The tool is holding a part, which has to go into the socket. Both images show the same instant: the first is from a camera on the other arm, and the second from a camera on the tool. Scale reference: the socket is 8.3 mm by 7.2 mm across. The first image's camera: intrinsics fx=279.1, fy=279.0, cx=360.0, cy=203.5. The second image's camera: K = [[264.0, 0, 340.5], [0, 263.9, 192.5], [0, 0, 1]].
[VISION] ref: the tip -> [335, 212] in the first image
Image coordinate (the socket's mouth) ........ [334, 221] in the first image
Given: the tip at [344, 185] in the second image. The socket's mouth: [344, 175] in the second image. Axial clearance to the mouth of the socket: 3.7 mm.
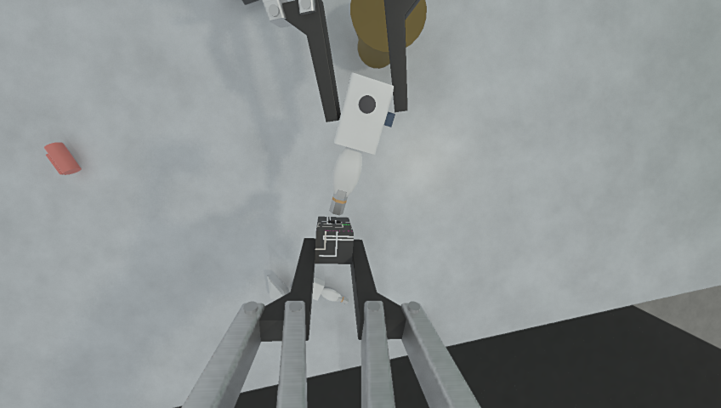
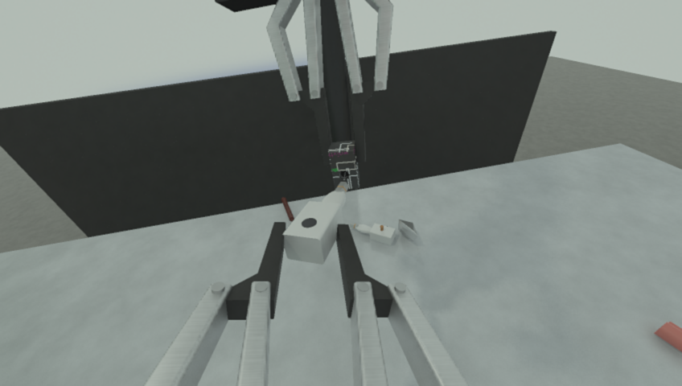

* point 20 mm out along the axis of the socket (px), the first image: [336, 184]
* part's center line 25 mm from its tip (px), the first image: [347, 169]
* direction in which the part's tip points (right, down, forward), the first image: [-0.28, 0.92, 0.26]
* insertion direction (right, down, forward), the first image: [-0.07, 0.98, 0.17]
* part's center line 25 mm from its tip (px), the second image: [332, 203]
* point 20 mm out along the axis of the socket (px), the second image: [341, 191]
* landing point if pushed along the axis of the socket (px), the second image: [344, 183]
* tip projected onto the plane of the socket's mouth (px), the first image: [335, 219]
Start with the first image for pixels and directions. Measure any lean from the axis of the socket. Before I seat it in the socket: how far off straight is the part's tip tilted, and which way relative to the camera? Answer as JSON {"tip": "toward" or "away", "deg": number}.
{"tip": "away", "deg": 7}
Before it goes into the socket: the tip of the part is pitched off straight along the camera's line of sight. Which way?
Away from the lens
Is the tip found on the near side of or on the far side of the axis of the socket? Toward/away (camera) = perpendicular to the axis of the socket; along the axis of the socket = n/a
far side
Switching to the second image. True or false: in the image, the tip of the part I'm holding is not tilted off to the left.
True
